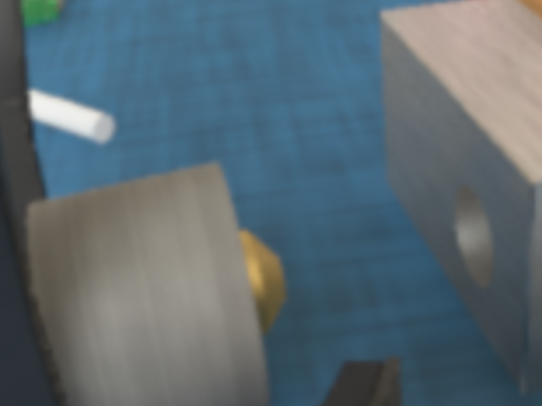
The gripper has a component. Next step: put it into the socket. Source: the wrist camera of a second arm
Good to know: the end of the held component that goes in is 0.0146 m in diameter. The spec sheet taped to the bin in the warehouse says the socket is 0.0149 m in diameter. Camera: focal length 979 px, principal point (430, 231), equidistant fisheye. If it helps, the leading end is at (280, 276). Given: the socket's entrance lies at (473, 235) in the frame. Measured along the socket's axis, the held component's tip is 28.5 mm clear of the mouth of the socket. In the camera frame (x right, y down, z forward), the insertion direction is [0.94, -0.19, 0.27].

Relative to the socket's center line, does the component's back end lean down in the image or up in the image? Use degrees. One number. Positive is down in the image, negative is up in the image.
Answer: 0

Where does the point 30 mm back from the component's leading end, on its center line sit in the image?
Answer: (67, 321)

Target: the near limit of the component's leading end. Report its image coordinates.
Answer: (283, 276)

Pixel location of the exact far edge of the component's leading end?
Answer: (278, 277)

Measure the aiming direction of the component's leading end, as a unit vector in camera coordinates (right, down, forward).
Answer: [0.94, -0.19, 0.27]

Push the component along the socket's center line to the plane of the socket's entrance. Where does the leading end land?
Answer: (473, 236)
